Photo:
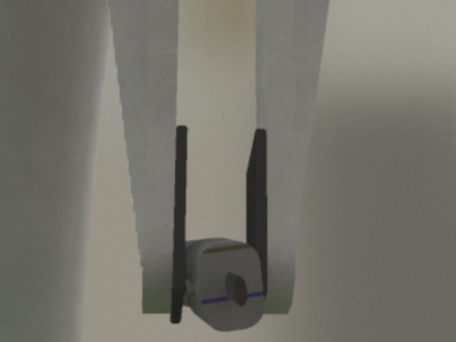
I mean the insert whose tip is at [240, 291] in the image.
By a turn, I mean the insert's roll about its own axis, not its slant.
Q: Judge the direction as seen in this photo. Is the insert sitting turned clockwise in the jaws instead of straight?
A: no

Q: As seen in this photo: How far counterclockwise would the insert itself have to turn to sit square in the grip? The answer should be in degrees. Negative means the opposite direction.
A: -8.2

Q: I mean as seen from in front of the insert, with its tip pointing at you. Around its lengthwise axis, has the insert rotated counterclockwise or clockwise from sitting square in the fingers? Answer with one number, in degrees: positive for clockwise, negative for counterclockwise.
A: -8.2
